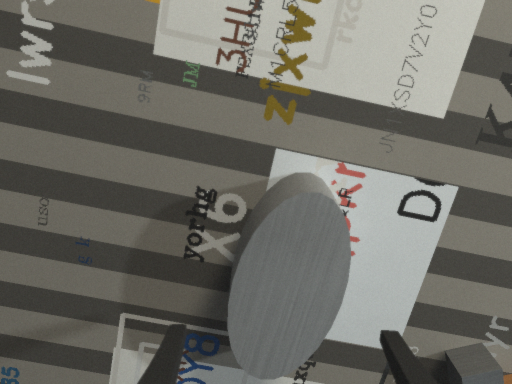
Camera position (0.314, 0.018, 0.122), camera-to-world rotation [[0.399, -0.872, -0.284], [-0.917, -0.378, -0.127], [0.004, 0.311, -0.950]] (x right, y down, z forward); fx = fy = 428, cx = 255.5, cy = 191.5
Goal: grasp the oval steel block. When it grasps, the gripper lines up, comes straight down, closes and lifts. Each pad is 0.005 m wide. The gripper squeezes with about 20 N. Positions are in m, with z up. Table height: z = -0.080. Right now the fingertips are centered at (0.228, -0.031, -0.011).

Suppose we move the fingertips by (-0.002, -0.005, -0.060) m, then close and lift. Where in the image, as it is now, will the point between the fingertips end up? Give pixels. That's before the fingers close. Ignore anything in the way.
(283, 264)

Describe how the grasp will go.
It's held firmly, and lifts cleanly.

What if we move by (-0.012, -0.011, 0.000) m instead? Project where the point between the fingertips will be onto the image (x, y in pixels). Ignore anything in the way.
(296, 366)

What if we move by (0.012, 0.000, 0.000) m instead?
(297, 306)
